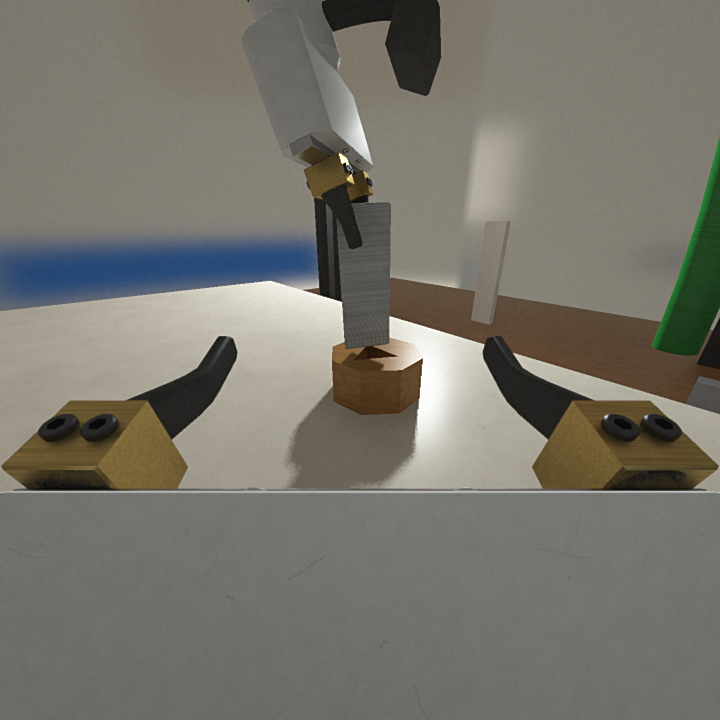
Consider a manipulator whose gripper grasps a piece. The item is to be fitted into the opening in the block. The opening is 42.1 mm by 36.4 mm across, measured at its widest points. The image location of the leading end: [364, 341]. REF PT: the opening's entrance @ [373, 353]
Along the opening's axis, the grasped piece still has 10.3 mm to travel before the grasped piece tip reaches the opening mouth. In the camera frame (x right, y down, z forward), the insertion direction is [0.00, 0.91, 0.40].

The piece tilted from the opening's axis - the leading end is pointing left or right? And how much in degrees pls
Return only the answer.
1.6 degrees right
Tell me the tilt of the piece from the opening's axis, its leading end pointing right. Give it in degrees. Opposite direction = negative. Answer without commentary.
1.6
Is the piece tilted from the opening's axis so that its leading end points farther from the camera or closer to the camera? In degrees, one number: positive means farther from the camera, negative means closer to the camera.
4.6
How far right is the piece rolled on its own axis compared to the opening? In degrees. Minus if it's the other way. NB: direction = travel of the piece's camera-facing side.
1.2
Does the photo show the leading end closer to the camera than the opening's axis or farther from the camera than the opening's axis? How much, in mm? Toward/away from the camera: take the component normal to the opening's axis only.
Hard to tell from this view: somewhere between 4 mm closer and 7 mm farther. A closer look or another angle would help.
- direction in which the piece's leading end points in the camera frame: [0.04, 0.88, 0.48]
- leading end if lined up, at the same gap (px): [373, 342]
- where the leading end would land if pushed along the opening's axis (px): [364, 352]
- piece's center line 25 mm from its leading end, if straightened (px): [364, 315]
